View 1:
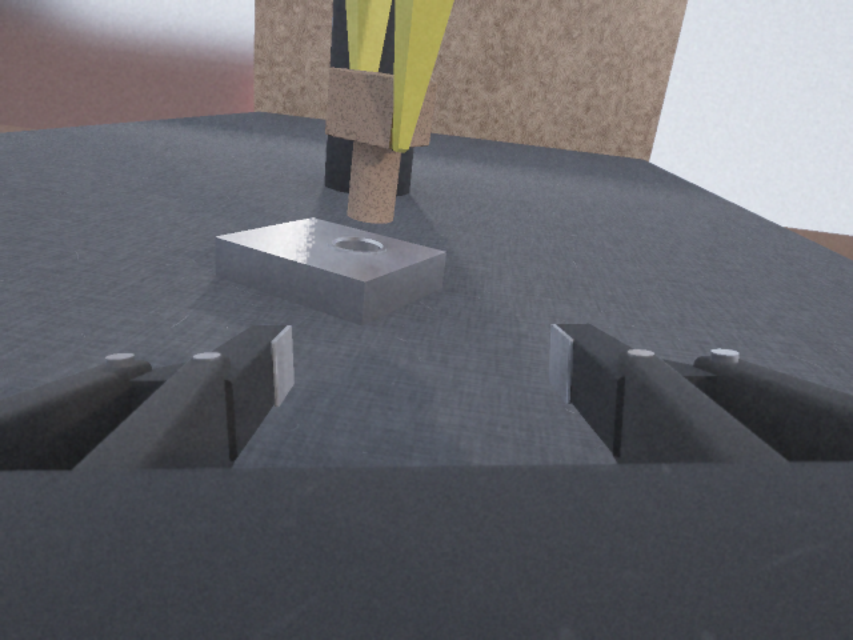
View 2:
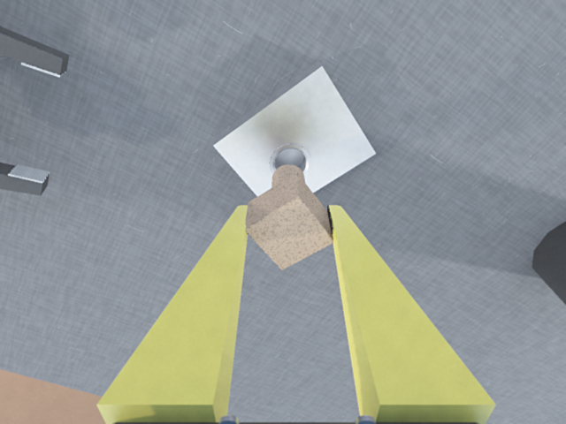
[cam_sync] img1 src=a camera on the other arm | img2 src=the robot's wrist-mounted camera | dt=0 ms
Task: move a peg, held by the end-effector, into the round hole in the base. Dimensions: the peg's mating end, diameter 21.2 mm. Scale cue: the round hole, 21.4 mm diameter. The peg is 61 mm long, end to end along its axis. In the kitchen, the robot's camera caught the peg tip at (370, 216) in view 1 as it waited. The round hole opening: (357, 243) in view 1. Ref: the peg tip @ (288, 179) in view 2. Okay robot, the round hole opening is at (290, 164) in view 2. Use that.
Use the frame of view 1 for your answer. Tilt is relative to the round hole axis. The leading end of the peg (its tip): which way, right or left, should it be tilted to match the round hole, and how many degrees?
Right, 2°
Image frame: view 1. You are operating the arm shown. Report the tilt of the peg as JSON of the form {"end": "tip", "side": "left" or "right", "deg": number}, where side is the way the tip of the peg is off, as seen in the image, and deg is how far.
{"end": "tip", "side": "left", "deg": 2}
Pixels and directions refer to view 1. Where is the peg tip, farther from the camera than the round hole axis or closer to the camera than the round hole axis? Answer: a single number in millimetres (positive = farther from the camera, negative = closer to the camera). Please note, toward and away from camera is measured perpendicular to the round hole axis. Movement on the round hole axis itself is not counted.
-0.6
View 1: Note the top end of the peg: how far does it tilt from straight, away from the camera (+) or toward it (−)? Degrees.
-2°
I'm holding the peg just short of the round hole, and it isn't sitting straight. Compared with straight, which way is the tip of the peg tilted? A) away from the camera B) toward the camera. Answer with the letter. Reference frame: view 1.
A
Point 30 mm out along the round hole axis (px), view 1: (362, 179)
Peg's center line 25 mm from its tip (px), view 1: (376, 161)
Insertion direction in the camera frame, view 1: [-0.11, 0.92, 0.37]
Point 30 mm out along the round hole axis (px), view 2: (293, 185)
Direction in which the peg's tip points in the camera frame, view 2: [0.00, -0.54, 0.84]
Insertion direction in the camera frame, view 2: [-0.04, -0.53, 0.85]
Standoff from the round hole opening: 13.4 mm
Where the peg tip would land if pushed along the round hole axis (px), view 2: (287, 170)
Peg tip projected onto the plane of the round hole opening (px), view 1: (368, 245)
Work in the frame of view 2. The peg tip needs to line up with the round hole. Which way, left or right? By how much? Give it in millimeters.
2.8 mm right
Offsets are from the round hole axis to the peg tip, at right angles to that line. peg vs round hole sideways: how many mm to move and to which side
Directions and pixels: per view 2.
2.8 mm, right
